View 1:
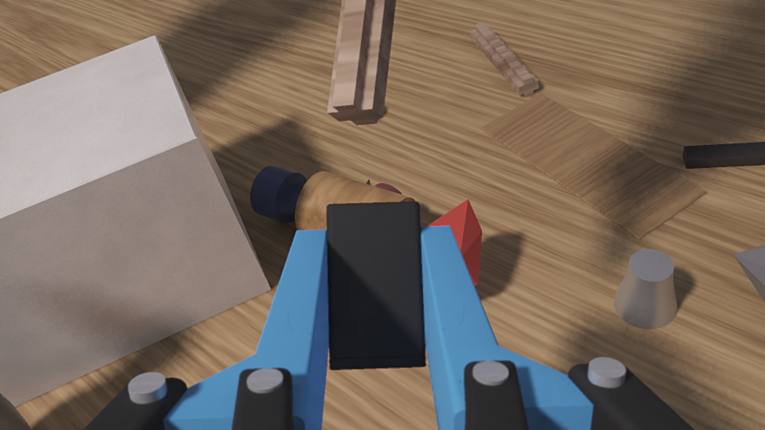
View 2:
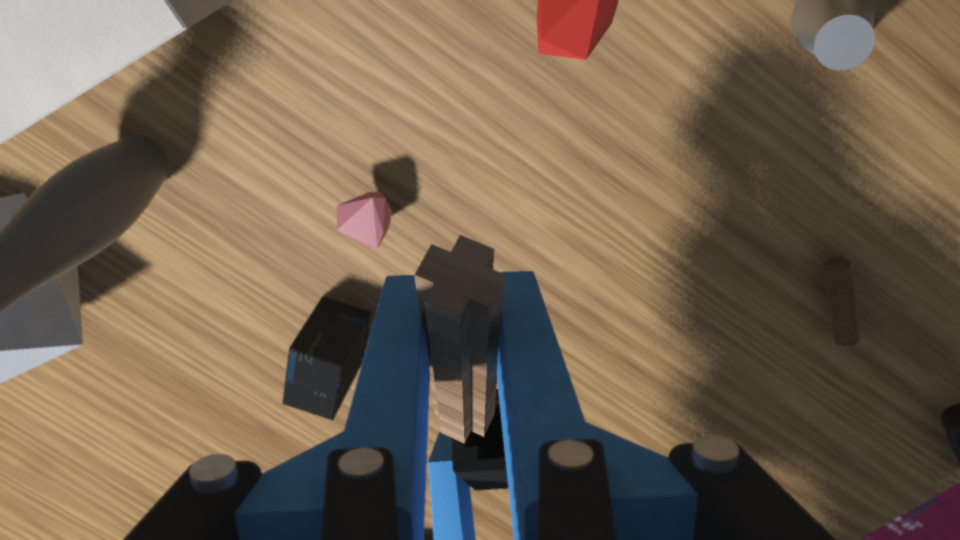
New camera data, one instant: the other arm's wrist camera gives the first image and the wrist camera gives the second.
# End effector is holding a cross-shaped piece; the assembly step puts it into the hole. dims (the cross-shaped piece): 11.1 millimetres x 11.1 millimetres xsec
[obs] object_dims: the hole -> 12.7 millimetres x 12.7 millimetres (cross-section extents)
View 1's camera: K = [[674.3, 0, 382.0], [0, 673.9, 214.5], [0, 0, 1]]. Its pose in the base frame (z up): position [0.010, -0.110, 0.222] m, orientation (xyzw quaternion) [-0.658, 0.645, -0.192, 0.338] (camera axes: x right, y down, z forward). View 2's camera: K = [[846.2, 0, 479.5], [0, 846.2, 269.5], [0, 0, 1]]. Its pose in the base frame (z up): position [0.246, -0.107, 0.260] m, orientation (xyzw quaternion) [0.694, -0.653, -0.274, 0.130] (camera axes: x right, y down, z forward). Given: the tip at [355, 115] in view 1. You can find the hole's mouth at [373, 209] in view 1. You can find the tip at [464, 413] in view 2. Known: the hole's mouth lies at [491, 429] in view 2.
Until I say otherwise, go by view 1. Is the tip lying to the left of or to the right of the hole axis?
left

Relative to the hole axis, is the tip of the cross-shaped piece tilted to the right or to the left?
left

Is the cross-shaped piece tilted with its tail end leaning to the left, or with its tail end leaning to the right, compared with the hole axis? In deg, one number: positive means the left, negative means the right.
-7.9

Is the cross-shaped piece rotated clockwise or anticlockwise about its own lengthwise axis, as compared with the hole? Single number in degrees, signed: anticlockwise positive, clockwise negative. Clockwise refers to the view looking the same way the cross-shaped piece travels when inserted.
-27.1

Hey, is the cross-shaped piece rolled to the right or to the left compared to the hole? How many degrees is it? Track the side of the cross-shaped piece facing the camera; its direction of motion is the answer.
27.1° left

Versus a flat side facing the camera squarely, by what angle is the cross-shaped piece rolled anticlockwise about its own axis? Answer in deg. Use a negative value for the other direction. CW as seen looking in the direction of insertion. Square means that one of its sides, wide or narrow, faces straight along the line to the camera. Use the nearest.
-31.2

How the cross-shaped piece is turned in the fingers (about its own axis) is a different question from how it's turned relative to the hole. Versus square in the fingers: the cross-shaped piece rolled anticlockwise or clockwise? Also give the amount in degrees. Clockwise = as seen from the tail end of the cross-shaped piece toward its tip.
27.1° clockwise

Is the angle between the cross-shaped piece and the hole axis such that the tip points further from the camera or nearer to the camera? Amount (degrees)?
4.5° nearer

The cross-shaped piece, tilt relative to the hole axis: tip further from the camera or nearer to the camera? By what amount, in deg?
4.5° nearer

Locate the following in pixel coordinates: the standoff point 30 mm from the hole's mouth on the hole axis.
[369, 74]

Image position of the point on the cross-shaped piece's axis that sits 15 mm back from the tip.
[362, 52]

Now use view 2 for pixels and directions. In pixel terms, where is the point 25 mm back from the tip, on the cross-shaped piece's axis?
[463, 374]

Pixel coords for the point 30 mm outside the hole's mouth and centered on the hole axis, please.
[474, 402]

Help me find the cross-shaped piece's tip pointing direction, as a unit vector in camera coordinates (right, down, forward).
[-0.01, 0.44, 0.90]

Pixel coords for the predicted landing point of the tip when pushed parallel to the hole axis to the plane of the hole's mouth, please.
[477, 431]

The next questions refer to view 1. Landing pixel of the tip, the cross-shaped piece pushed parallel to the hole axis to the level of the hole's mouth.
[357, 209]
